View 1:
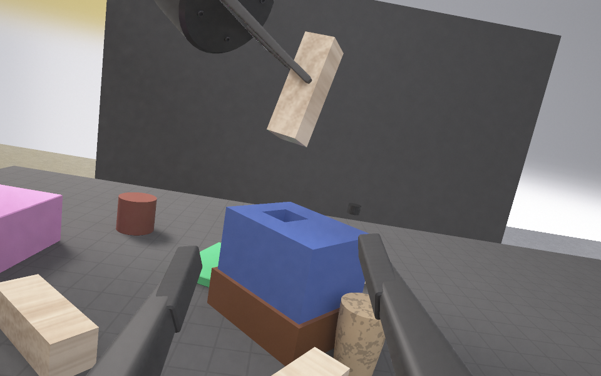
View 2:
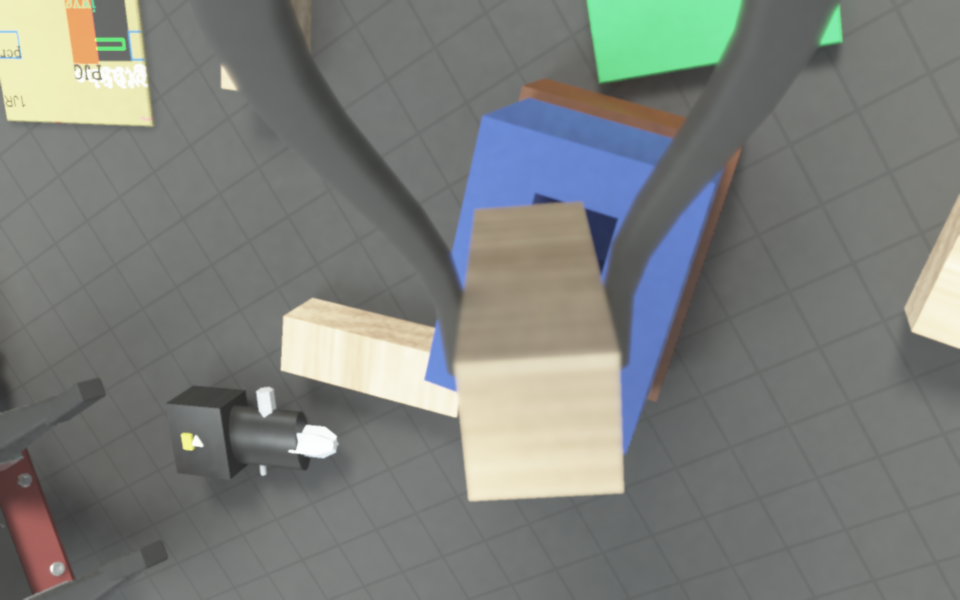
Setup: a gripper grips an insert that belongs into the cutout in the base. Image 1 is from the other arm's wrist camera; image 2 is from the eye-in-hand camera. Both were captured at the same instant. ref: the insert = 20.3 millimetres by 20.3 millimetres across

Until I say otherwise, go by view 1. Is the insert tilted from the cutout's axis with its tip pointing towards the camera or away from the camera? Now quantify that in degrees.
towards, 12.2°
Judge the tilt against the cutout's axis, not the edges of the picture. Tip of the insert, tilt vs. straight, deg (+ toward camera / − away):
12.2°
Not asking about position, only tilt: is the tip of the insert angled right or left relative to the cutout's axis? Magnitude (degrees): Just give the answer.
left, 11.9°
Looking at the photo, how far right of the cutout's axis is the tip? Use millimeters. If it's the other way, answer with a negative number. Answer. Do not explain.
-6.8
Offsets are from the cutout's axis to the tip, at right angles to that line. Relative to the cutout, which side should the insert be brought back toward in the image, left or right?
Right
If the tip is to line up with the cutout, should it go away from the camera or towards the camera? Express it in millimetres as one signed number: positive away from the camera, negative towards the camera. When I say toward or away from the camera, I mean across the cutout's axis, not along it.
-9.1
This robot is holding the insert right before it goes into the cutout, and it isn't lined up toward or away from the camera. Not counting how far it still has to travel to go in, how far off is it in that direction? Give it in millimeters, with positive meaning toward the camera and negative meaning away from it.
-9.1 mm
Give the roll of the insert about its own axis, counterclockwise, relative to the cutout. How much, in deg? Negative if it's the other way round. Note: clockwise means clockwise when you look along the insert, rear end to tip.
+17.4
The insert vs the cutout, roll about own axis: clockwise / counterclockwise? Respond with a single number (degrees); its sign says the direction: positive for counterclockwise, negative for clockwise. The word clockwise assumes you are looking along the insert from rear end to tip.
+17.4
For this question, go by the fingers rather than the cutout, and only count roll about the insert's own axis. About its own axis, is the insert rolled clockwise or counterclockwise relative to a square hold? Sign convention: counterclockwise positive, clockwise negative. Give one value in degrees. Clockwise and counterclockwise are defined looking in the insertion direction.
+0.7
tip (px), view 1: [287, 138]
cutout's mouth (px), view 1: [285, 215]
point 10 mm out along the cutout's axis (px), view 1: [287, 200]
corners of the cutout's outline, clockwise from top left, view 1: [261, 211], [285, 209], [308, 219], [284, 222]
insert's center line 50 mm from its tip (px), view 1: [316, 64]
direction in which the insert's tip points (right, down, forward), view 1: [-0.36, 0.93, -0.02]
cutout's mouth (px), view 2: [565, 246]
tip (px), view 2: [531, 255]
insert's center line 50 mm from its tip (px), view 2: [538, 375]
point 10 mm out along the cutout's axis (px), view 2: [555, 256]
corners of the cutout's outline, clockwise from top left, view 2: [534, 192], [618, 218], [594, 298], [514, 272]
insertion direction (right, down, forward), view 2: [0.32, -0.30, 0.90]
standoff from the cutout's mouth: 46.8 mm
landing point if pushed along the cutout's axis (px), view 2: [584, 204]
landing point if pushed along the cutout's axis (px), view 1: [275, 209]
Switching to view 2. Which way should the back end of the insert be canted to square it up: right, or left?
It should be canted left.
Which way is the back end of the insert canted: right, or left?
It's canted right.
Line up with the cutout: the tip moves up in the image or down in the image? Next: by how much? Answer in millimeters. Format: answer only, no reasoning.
down, 10.5 mm
